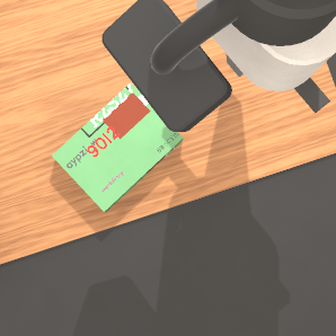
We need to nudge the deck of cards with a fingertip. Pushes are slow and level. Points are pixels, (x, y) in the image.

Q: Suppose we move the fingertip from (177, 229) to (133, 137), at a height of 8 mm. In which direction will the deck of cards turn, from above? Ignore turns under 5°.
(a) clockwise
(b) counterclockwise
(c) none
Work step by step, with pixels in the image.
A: In the image, it goes mostly up.
The center of mass is at (118, 148).
The push's line passes right of the center of mass.
Pushing up, right of the center of mass, turns it counterclockwise.
Answer: b
